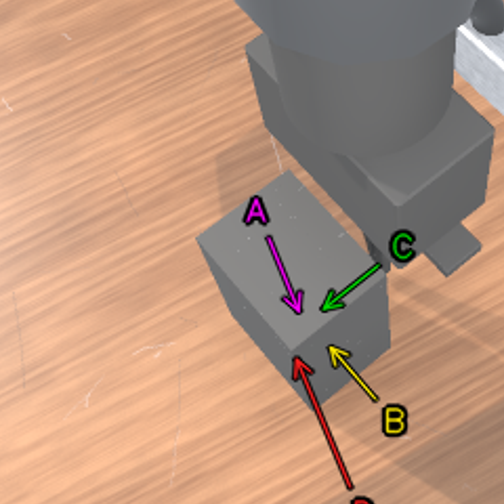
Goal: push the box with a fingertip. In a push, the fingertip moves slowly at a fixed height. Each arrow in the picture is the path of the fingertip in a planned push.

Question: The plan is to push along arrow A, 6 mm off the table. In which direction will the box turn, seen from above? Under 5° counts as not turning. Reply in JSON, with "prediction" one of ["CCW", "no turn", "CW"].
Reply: {"prediction": "no turn"}

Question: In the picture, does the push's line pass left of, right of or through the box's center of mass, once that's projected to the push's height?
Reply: Through it

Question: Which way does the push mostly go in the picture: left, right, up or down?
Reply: down

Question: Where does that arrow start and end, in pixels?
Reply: From [268, 237] to [298, 310]
